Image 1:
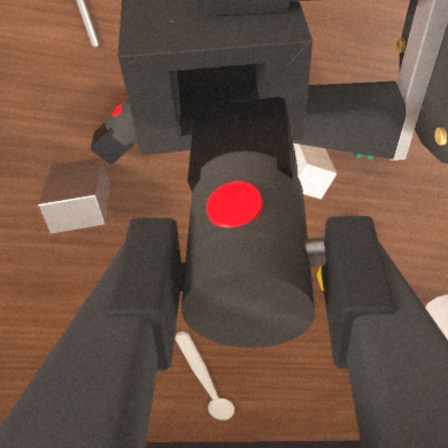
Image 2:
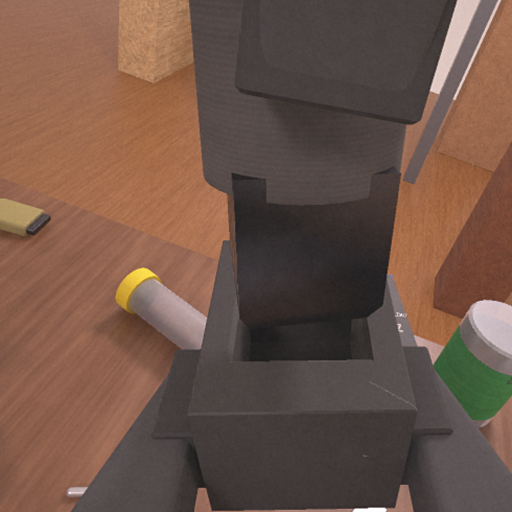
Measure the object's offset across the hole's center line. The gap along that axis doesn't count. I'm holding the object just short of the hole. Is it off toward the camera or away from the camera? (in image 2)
It's off toward the camera.
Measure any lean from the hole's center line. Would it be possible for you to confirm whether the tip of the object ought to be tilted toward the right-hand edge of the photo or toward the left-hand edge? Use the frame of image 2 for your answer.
It ought to be tilted toward the right-hand edge.
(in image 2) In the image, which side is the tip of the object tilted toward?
Left
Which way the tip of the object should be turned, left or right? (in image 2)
It should be turned to the right.
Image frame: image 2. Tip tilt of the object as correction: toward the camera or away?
As correction, the tip should be tilted 7° away from the camera.
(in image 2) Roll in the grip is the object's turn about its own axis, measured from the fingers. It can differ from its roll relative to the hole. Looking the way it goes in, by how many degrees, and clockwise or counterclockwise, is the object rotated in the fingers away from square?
It's rotated 10° counterclockwise away from square.
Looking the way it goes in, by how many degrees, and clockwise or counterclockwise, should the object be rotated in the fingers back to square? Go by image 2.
It should be rotated 10° clockwise back to square.
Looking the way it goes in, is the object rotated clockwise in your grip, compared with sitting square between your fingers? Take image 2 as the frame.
No
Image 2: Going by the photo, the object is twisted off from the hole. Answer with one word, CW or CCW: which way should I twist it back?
CW
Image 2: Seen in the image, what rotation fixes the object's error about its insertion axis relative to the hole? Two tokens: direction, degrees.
clockwise 10
